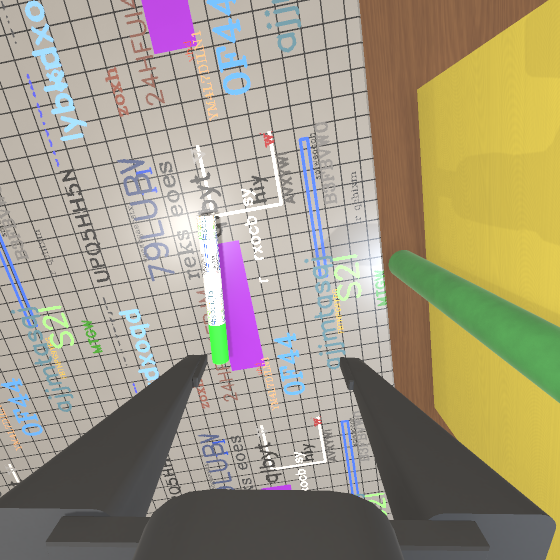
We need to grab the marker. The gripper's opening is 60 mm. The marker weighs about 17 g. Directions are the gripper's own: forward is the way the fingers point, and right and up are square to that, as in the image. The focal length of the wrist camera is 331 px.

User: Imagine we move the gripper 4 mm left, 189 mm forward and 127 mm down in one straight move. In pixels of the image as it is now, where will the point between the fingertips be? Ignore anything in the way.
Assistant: (270, 375)

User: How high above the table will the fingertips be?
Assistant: -25 mm

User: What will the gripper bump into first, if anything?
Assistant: The table

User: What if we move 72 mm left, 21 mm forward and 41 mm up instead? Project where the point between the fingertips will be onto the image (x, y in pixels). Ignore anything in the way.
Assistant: (125, 258)

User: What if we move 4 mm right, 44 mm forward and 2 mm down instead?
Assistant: (281, 325)

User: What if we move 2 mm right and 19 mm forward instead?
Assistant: (278, 340)

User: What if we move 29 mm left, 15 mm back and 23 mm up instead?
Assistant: (199, 324)

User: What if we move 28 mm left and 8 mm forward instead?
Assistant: (214, 350)

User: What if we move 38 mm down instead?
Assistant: (272, 429)

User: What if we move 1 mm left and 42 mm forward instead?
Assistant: (273, 322)
